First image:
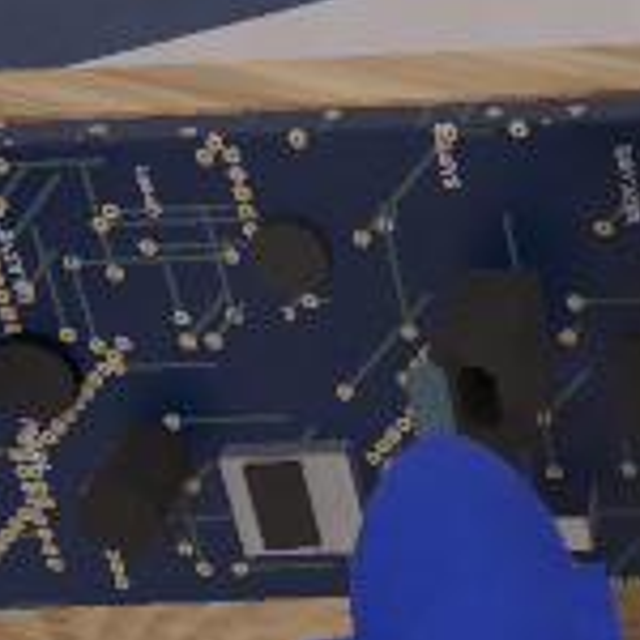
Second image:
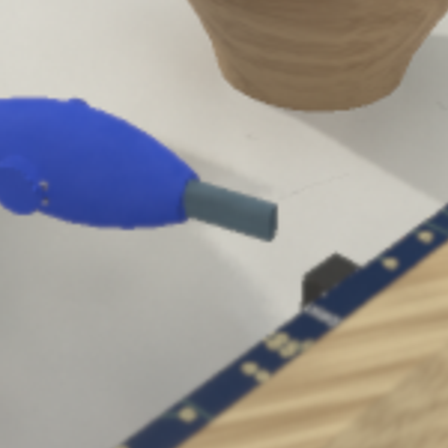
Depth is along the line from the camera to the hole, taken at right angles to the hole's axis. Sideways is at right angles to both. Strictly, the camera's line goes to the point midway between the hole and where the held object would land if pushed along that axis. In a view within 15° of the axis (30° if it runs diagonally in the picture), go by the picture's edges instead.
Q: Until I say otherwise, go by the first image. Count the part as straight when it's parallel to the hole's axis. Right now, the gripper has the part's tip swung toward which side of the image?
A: Left

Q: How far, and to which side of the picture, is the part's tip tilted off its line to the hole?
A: 14° to the left

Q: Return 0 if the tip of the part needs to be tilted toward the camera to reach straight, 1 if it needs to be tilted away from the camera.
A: 0

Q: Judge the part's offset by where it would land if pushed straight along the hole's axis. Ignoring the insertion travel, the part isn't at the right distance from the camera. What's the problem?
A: It's too close to the camera.

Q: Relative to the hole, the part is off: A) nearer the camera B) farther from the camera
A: A

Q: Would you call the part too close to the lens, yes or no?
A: Yes

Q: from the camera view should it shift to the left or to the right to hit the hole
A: to the right

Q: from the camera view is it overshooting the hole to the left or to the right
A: to the left
